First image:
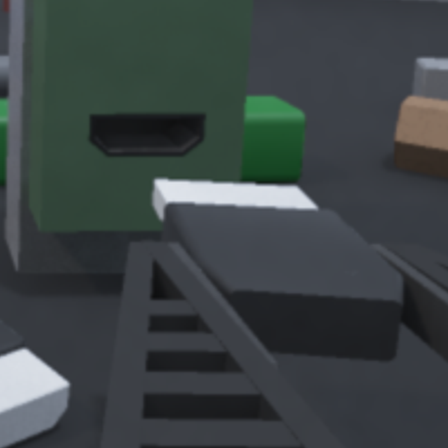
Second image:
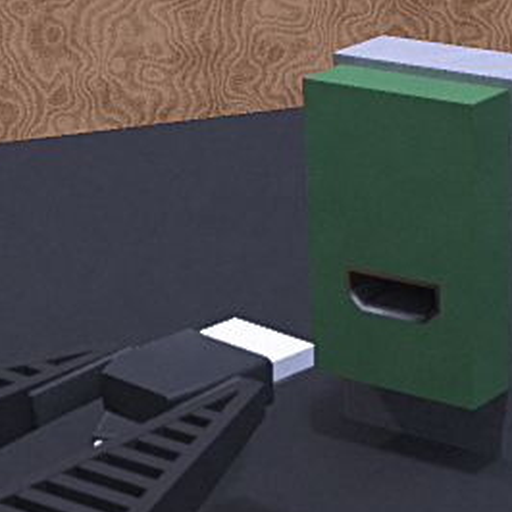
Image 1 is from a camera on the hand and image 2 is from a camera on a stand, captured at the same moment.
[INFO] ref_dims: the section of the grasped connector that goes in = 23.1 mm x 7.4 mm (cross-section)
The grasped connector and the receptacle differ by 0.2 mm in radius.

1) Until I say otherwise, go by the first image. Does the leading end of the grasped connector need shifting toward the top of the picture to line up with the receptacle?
No
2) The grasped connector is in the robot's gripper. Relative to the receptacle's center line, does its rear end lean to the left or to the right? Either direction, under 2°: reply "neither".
Left
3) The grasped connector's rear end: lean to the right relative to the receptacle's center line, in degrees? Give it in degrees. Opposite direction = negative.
-7
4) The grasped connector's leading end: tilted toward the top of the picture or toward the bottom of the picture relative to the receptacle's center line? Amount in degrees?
0°
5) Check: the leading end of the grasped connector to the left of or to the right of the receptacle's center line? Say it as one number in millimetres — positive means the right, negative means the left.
-0.7
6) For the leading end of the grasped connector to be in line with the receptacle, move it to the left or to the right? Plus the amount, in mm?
0.7 mm right
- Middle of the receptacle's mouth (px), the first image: [146, 135]
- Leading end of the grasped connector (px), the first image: [222, 203]
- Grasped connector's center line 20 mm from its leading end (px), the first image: [261, 256]
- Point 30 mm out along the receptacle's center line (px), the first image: [199, 185]
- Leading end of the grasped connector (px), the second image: [275, 347]
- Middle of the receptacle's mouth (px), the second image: [392, 295]
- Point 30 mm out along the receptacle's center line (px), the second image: [312, 336]
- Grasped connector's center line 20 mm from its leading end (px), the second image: [205, 375]
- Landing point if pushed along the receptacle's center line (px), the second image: [389, 289]
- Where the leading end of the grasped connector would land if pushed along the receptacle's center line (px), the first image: [143, 129]
